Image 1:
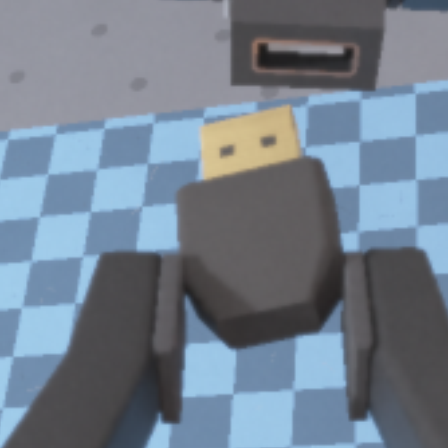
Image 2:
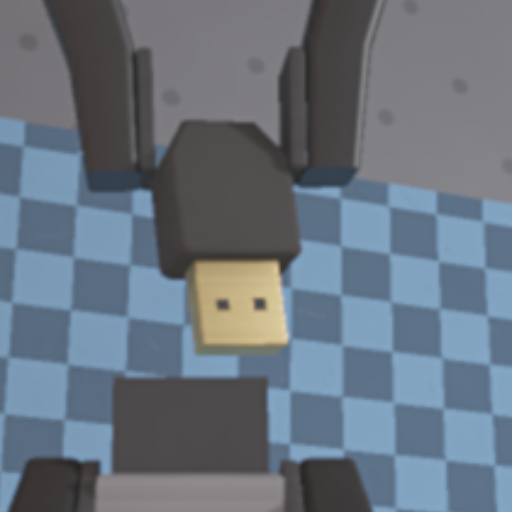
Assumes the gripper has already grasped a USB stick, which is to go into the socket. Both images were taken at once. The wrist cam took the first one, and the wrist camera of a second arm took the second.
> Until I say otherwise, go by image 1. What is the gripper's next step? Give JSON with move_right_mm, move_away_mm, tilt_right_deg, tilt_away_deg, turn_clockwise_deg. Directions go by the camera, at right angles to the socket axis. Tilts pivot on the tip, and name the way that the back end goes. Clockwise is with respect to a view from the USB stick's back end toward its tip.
{"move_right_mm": 6.9, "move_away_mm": -4.2, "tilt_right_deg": -6, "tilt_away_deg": 7, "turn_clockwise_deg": 16}
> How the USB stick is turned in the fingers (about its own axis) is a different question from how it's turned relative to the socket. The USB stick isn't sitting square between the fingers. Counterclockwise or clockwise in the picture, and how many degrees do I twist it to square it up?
Clockwise, 14°
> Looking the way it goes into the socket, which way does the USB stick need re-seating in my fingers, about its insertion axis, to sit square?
Clockwise
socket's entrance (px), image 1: x=305, y=57
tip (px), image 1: x=249, y=126
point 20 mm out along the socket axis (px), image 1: x=302, y=183
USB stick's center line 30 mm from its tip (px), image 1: x=268, y=313
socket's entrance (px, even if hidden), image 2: x=190, y=394
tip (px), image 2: x=241, y=350
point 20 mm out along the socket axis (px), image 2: x=190, y=255
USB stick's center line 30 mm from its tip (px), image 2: x=216, y=144
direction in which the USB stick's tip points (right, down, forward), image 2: [0.11, 0.98, -0.16]
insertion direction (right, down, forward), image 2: [0.00, 0.96, -0.27]
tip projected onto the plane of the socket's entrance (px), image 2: x=242, y=406
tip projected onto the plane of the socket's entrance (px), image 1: x=251, y=78
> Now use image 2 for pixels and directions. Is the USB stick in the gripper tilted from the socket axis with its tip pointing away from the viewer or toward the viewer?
away
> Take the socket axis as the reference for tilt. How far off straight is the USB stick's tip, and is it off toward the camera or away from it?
7°, away from the camera
